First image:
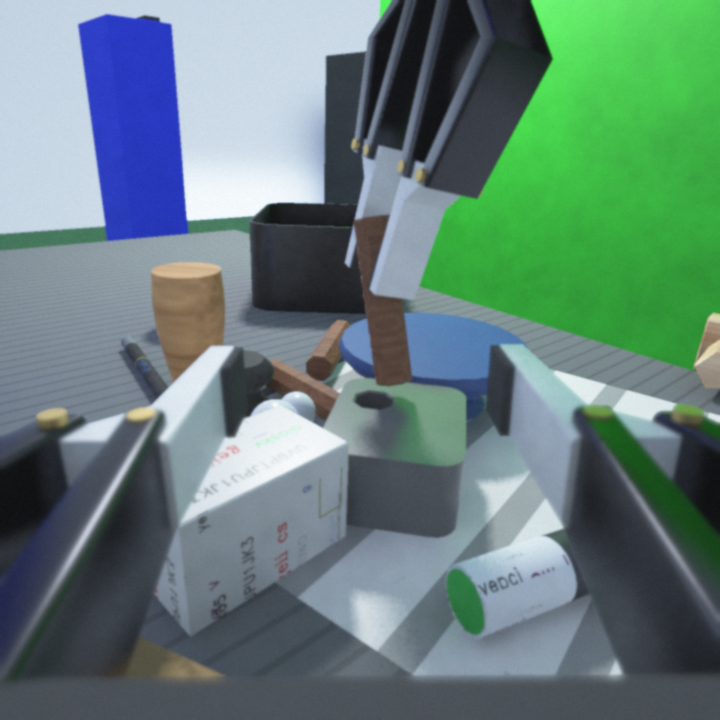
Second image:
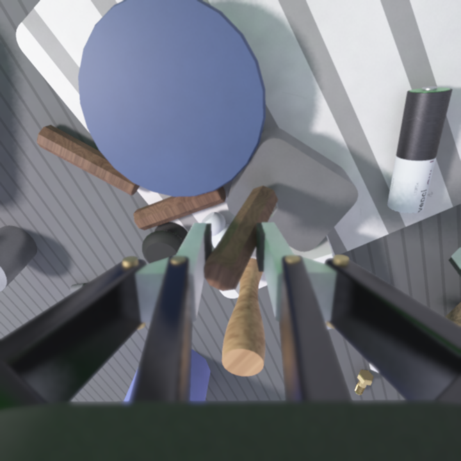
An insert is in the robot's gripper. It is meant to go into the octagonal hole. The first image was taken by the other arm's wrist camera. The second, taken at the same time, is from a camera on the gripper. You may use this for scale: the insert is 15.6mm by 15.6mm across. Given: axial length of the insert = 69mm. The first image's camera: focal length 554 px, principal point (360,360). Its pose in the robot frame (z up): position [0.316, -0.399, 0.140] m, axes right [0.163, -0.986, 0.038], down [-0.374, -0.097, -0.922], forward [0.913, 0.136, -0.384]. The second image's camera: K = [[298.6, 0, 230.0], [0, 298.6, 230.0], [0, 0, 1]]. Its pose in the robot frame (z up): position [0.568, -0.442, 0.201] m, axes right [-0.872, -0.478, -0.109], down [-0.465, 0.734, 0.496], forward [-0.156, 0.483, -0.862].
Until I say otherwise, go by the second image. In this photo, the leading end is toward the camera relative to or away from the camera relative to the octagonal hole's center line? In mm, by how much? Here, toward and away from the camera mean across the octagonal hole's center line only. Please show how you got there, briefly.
The second image: leading end at (264,197), octagonal hole at (263,205)
The first image: leading end at (393,381), octagonal hole at (373,399)
Let g be the gap along the axis, d the offset away from the second image's camera, and s the offset to the right in the second image
s ≈ 0.6 mm
In the second image it looks -4.7 mm out along the axis: 0.42 g + 0.91 d = -4.7
In the first image it looks 8.2 mm out along the axis: 0.89 g - 0.18 d - 0.41 s = 8.2
Solving: g = 7.7 mm, d = -8.7 mm
So: 8.7 mm toward

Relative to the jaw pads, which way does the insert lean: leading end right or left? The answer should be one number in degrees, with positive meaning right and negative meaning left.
20

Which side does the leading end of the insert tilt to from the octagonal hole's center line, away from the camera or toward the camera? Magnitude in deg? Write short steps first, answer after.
Leading end at (264,197)
50 mm back along its center line: (235,249)
If it were straight, that would be at (262,243)
The difference has a component of 8.9 px away from the camera
At about 1.88 px/mm, that's 8.9 / 1.88 = 4.7 mm
Its back end leans asin(4.7 / 50) = 5° that way, so its leading end points toward the camera
So: 5 degrees toward

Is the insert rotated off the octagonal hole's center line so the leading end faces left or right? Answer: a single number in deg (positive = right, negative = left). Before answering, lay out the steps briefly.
Leading end at (264,197)
50 mm back along its center line: (235,249)
If it were straight, that would be at (262,243)
The difference has a component of 27.6 px left
At about 2.24 px/mm, that's 27.6 / 2.24 = 12.3 mm
Its back end leans asin(12.3 / 50) = 14° that way, so its leading end points right
So: 14
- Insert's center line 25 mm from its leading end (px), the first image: (386,324)
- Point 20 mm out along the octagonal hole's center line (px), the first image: (376,356)
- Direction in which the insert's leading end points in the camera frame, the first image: [0.14, 0.97, 0.19]
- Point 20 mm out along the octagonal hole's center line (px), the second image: (262,221)
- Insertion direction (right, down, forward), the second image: [0.11, -0.50, 0.86]
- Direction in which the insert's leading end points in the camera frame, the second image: [0.35, -0.55, 0.76]
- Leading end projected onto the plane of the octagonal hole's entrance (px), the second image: (264,192)
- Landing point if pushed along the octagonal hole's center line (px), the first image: (392,397)
